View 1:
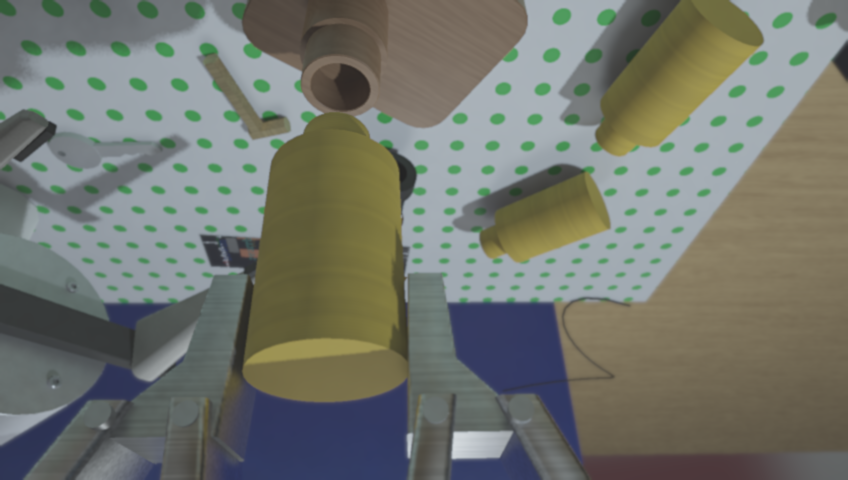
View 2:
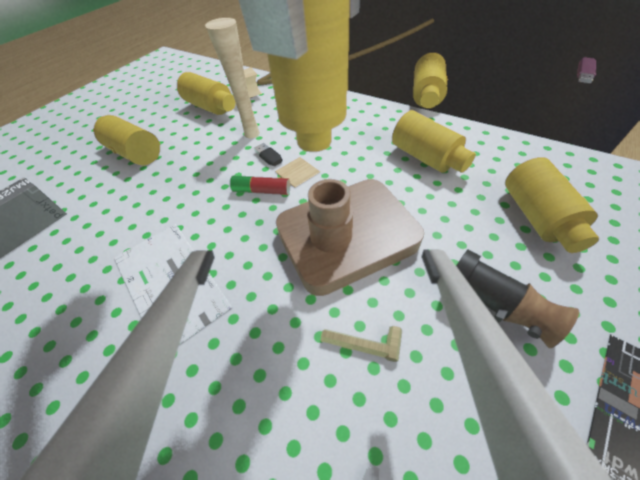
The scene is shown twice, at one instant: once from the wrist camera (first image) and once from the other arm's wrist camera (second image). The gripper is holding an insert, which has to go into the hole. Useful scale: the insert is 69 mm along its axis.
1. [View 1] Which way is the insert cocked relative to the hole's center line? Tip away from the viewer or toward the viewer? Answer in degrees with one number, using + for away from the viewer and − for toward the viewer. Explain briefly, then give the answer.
If it were straight, the insert would be seen about 45° from end-on
It's seen about 44° from end-on
Its tail end leans 45 - 44 = 1° toward the viewer, so its tip points away from the viewer
=> 1
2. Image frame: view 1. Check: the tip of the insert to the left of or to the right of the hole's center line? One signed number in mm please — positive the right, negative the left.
0.5
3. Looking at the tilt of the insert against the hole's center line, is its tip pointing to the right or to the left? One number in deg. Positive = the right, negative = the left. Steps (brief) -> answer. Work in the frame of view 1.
Tip at (337, 136)
50 mm back along its center line: (331, 293)
If it were straight, that would be at (320, 295)
The difference has a component of 10.6 px to the right
At about 4.55 px/mm, that's 10.6 / 4.55 = 2.3 mm
Its tail end leans asin(2.3 / 50) = 3° that way, so its tip points to the left
=> -3
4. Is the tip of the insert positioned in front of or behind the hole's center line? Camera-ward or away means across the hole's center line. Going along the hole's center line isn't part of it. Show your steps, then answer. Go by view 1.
View 1: tip at (337, 136), hole at (340, 88)
View 2: tip at (314, 142), hole at (328, 192)
Let g be the gap along the axis, d the offset away from view 1's camera, and s the offset to the right in view 1
s ≈ 0.5 mm
In view 1 it looks 12.8 mm out along the axis: 0.64 g + 0.77 d = 12.8
In view 2 it looks 26.2 mm out along the axis: 0.72 g - 0.48 d + 0.51 s = 26.2
Solving: g = 30.3 mm, d = -8.6 mm
=> In front
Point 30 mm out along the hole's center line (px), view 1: (332, 156)
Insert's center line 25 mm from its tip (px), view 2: (310, 93)
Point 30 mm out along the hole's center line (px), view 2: (326, 150)
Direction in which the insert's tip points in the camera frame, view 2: [0.04, 0.63, 0.78]
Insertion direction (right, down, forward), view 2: [0.06, 0.59, 0.80]
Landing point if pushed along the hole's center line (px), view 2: (318, 186)
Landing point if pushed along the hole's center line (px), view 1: (344, 66)
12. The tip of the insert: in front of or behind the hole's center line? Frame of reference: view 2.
Behind
